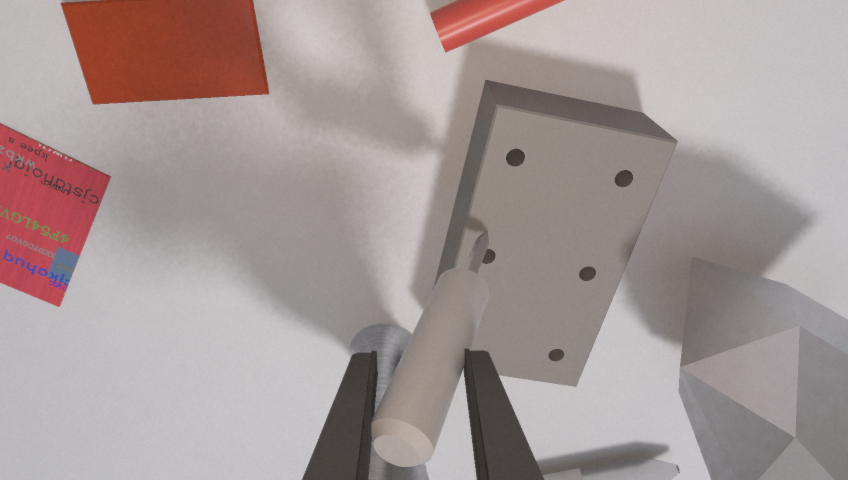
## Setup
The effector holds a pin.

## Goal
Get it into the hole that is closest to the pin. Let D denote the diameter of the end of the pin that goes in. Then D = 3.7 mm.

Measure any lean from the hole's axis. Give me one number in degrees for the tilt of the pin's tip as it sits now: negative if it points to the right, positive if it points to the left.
-20.2°

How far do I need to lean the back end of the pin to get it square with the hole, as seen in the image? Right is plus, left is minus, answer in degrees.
20.2°

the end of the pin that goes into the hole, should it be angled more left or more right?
left

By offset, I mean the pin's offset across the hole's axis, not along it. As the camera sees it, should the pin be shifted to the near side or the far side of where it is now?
the far side

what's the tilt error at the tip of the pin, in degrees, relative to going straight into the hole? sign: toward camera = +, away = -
+3.5°
